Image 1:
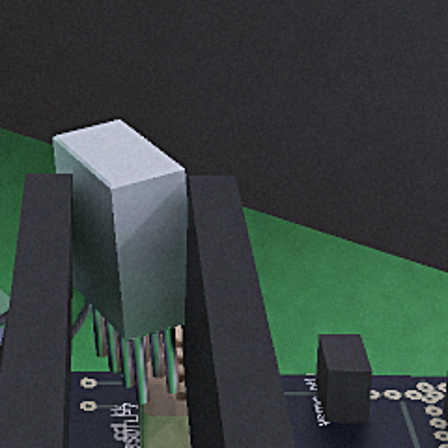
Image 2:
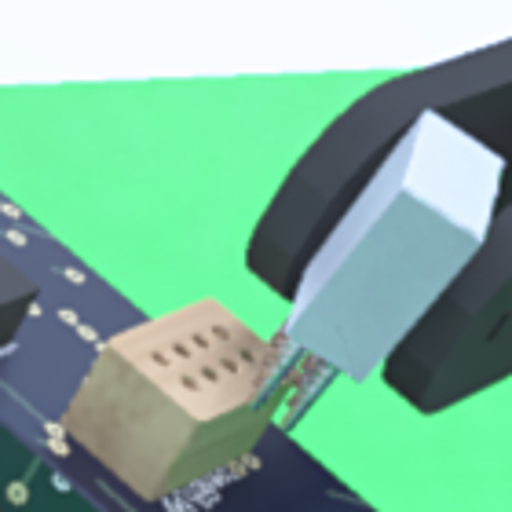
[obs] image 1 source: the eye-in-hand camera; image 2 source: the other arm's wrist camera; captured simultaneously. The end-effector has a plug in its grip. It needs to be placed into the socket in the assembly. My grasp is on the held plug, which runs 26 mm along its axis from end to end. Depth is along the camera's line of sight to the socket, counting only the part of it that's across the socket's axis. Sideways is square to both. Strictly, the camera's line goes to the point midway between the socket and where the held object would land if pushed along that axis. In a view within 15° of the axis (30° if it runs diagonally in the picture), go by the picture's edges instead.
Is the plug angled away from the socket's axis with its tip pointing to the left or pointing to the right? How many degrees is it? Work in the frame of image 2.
6° left

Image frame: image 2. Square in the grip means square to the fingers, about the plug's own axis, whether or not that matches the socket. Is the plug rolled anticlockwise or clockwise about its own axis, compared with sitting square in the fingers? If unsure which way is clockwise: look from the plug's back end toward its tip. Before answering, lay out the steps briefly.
Across its tip, its midline runs from (257, 372) to (300, 400)
Square in the fingers, that would run from (260, 368) to (297, 404)
So it's rolled about 24° anticlockwise
Answer: anticlockwise

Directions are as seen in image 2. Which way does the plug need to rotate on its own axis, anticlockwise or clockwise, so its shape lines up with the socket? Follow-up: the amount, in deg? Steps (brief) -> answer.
Across its tip, its midline runs from (257, 372) to (300, 400)
Matched to the socket, that would run from (260, 368) to (297, 404)
So it's rolled about 24° anticlockwise
Answer: 24° clockwise
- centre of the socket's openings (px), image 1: (194, 368)
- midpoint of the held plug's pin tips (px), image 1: (136, 371)
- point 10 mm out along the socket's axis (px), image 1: (197, 286)
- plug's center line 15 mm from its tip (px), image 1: (125, 245)
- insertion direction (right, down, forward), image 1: [0.00, 0.95, 0.31]
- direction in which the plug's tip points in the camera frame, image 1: [0.10, 0.95, 0.31]
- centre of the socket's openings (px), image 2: (206, 357)
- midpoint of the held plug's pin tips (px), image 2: (278, 386)
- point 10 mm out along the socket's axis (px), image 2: (261, 270)
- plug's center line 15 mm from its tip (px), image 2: (378, 266)
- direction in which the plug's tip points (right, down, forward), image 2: [-0.44, 0.60, 0.67]
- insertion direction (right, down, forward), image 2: [-0.37, 0.67, 0.64]
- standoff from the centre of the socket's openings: 1.1 mm
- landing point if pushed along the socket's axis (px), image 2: (273, 395)
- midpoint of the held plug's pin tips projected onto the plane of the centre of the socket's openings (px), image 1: (136, 380)
